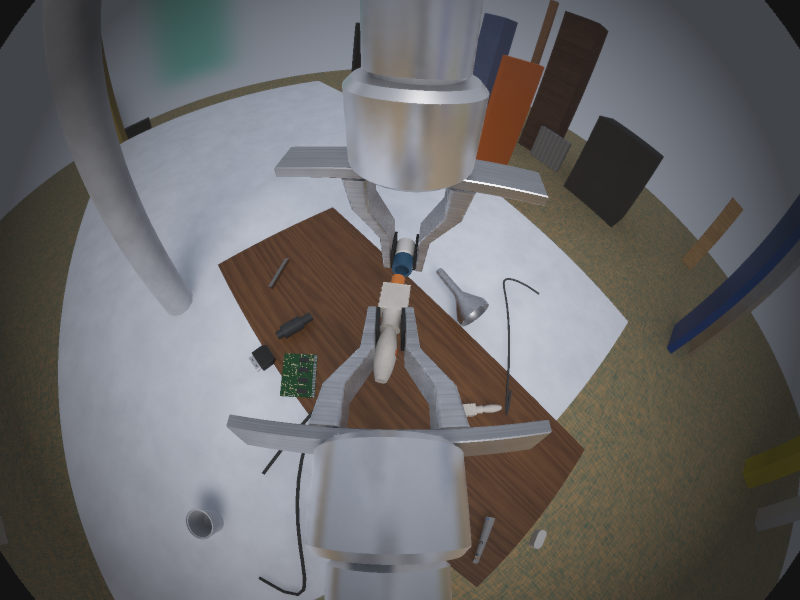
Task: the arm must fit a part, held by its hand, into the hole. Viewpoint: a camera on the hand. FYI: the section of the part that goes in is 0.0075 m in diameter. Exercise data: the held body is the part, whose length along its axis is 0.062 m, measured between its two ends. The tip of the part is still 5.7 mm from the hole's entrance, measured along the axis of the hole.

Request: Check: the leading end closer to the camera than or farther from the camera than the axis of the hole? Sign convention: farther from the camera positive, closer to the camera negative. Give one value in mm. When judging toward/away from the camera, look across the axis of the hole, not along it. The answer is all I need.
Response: 0
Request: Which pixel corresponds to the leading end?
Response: (398, 278)
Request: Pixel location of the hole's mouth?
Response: (401, 270)
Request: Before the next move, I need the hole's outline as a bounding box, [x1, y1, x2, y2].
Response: [394, 265, 408, 275]
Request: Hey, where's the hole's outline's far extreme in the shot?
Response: (401, 275)
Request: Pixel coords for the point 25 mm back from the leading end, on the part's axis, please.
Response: (392, 314)
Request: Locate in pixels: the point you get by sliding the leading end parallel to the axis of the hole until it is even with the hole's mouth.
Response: (399, 270)
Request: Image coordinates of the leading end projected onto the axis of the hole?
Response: (400, 277)
